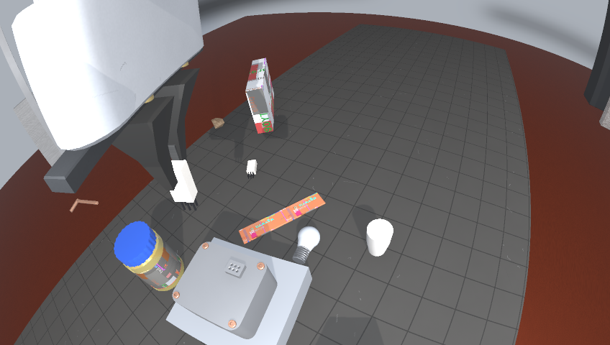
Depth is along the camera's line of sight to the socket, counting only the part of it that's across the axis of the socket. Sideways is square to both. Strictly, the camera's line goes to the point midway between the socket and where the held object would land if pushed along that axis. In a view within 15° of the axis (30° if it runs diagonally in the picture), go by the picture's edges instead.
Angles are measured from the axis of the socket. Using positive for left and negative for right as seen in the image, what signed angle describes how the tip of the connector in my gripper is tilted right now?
8°

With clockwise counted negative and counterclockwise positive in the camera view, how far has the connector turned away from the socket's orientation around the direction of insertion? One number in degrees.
+21°

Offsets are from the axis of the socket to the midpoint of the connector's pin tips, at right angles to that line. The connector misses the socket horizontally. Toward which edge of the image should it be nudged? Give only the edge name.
left

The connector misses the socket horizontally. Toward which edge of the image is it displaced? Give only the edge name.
right

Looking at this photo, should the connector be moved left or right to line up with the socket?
It should be moved left.
